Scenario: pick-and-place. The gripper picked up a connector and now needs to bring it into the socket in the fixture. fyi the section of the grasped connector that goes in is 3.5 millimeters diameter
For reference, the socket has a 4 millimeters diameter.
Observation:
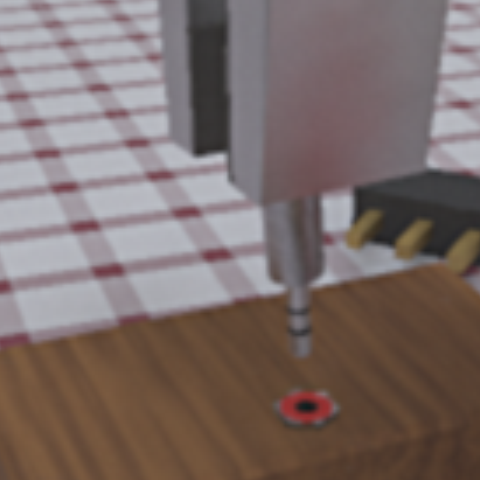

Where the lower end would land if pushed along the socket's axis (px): (299, 408)
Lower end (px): (301, 352)
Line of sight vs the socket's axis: 57°
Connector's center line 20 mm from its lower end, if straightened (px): (303, 222)
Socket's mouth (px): (306, 406)
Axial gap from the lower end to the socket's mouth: 0.98 cm
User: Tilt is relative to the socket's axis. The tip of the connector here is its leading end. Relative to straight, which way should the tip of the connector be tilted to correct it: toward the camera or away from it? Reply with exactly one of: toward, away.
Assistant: toward
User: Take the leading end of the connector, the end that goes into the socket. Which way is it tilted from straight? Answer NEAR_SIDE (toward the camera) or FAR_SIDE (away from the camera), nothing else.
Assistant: FAR_SIDE
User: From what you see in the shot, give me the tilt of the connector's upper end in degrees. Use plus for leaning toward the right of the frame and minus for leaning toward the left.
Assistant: -4°
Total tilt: 8°
